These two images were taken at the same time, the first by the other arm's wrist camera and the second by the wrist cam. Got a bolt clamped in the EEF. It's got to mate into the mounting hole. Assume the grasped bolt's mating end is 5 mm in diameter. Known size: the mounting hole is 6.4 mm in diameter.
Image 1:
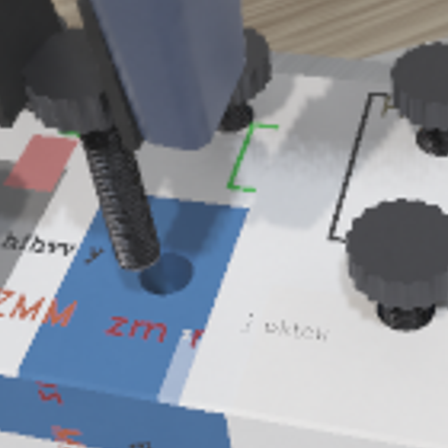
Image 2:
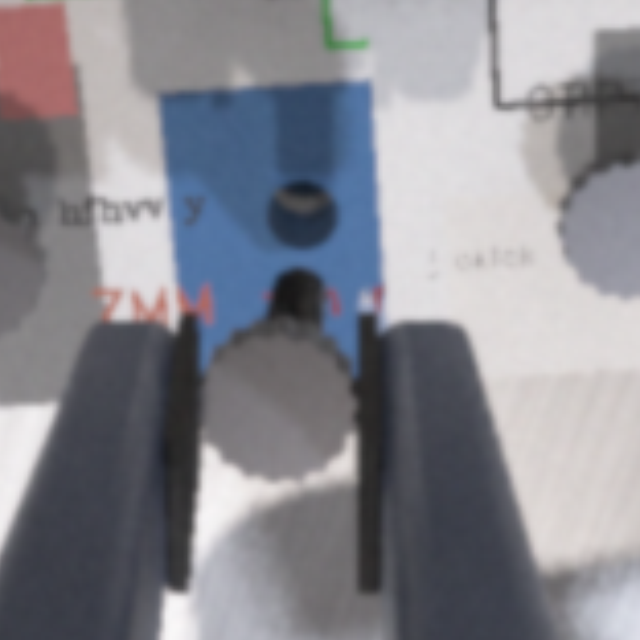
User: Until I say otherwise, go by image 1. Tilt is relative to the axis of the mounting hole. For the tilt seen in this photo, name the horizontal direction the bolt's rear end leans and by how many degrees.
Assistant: Left, 2.4°
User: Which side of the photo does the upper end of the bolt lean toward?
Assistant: The left.
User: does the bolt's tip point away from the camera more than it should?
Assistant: no
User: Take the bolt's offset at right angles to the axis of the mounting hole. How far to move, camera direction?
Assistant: 3.7 mm away from the camera.
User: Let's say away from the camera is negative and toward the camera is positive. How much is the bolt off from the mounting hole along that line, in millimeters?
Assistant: +3.7 mm
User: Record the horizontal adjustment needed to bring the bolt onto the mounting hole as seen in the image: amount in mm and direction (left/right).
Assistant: 2.5 mm right
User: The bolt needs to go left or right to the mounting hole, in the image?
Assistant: Right
